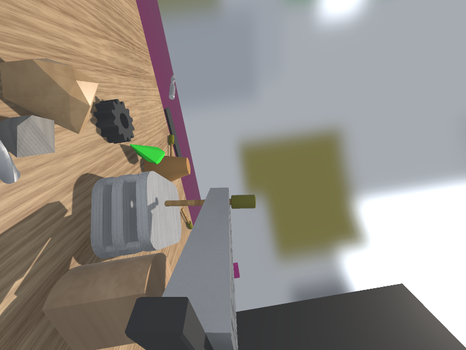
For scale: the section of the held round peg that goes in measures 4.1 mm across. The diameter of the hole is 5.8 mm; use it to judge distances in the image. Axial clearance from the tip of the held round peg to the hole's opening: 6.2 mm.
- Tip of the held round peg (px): [165, 203]
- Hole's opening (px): [157, 201]
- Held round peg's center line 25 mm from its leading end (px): [200, 202]
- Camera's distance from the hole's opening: 14.9 cm
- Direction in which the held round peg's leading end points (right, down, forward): [-1.00, 0.03, 0.05]
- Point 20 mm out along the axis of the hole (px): [184, 197]
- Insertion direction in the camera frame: [-0.99, 0.15, -0.03]
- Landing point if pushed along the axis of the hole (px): [156, 204]
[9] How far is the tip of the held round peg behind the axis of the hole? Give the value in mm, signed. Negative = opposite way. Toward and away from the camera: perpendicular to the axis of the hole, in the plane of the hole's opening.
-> -2
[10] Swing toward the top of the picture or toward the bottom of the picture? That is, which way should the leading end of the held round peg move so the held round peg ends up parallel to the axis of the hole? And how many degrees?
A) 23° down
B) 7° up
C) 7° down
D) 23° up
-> C
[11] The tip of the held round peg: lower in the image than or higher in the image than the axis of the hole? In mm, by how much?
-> 2 mm lower
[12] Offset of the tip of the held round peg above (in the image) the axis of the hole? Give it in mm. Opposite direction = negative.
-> -2
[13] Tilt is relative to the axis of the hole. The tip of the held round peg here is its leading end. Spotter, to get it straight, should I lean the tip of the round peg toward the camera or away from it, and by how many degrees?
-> Toward the camera, 4°
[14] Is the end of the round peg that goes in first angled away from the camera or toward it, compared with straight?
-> away
